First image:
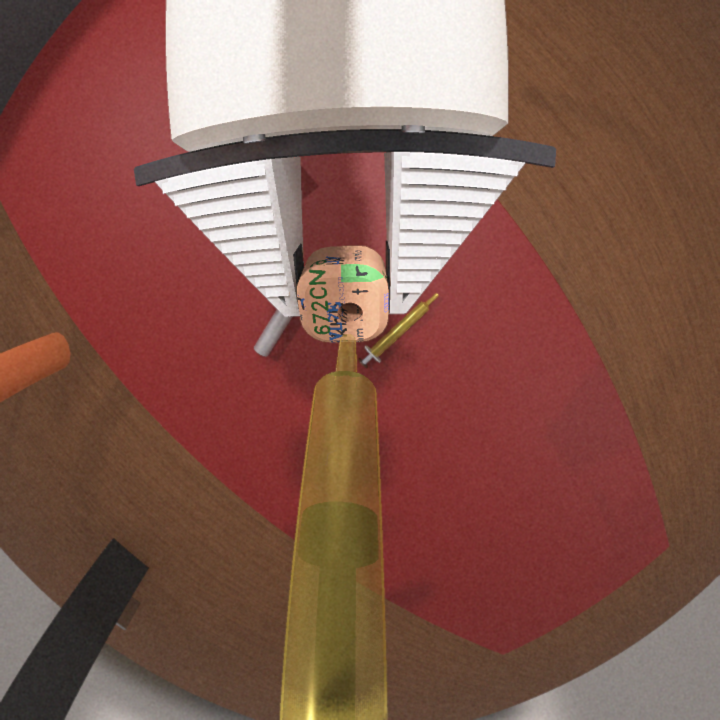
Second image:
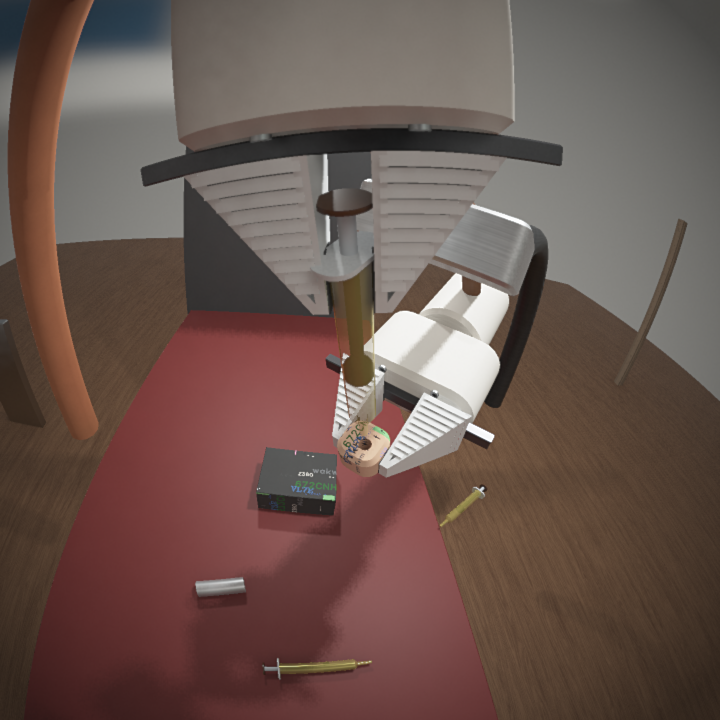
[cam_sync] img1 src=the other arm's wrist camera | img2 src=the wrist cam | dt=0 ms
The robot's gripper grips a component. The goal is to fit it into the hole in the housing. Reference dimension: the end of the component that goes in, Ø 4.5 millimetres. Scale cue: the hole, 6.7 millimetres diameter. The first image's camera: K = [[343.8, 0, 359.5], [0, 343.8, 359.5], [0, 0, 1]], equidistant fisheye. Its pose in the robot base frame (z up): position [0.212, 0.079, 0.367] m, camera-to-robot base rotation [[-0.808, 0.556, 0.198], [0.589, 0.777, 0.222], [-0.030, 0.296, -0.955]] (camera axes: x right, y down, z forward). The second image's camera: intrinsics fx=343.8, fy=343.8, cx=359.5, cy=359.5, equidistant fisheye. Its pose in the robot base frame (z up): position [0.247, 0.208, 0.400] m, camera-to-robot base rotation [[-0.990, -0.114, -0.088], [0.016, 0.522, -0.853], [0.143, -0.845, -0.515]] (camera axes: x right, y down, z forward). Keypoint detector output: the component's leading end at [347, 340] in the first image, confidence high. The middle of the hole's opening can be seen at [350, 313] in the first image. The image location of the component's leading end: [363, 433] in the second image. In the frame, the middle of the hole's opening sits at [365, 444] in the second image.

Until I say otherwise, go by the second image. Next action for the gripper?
It's lined up and straight, so guide it straight in.
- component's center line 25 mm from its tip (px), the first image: [343, 421]
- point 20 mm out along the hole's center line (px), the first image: [347, 362]
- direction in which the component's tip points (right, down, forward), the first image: [0.00, -0.62, 0.79]
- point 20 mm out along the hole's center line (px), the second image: [363, 424]
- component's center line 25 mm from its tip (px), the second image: [361, 403]
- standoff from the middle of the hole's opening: 12 mm
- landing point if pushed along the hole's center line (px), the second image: [364, 444]
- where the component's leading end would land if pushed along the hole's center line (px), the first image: [349, 314]
